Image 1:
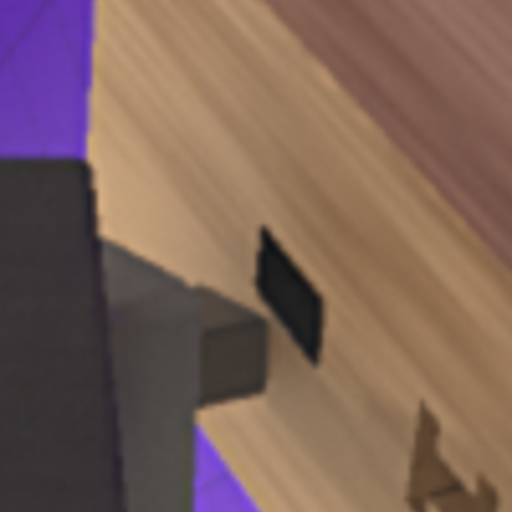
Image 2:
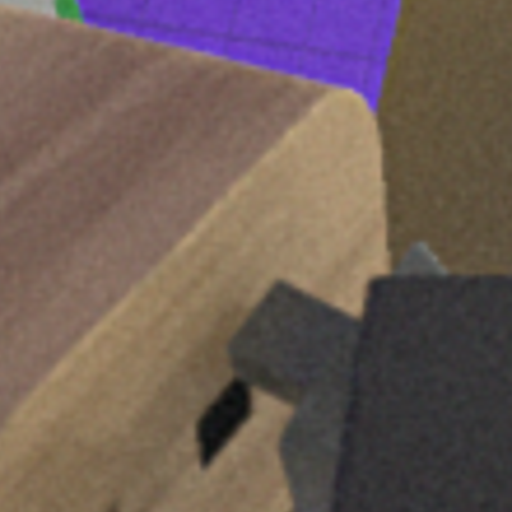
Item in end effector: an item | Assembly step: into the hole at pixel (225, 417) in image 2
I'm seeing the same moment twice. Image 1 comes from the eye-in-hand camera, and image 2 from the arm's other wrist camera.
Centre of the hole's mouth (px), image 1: (289, 296)
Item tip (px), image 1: (234, 338)
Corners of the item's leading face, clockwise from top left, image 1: (202, 280), (272, 318), (268, 397), (199, 357)
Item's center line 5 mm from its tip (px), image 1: (154, 354)
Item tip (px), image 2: (255, 326)
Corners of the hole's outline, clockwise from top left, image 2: (248, 361), (253, 412), (202, 474), (195, 422)
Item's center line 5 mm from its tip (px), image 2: (319, 359)
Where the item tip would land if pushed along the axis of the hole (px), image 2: (245, 323)
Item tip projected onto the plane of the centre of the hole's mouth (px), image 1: (248, 334)
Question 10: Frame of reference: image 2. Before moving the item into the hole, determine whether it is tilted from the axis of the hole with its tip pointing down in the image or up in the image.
Up
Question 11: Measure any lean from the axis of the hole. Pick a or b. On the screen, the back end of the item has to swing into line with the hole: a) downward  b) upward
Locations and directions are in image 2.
b
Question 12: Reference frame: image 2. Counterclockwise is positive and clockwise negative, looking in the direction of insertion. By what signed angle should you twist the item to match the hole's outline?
-19.2°
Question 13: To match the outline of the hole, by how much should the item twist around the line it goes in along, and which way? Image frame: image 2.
Clockwise, 19.2°.
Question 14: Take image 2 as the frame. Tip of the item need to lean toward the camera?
No
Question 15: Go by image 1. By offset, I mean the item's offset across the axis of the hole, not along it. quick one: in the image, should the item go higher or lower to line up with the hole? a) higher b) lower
a
